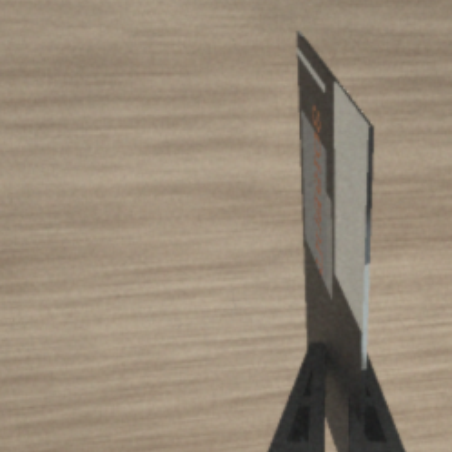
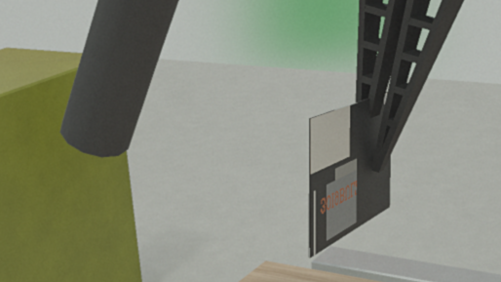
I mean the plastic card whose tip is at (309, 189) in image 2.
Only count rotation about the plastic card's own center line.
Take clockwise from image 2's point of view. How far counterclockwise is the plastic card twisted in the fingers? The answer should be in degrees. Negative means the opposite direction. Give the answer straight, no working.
14
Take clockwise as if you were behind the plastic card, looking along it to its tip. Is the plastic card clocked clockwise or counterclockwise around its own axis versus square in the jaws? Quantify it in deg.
Clockwise, 14°
